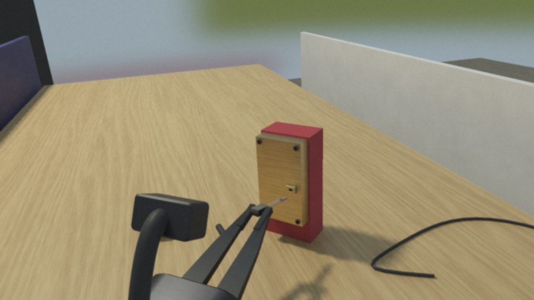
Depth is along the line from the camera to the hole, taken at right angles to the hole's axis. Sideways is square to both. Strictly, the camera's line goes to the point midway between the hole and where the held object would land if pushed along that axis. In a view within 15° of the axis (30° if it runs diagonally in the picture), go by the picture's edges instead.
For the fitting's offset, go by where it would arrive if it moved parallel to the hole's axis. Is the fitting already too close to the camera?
No
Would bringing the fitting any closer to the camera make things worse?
No
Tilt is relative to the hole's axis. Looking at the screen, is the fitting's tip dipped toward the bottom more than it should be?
Yes
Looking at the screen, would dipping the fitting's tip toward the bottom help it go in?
No
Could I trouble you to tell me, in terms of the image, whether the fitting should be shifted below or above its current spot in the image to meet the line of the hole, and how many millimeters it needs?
Above, 3.5 mm
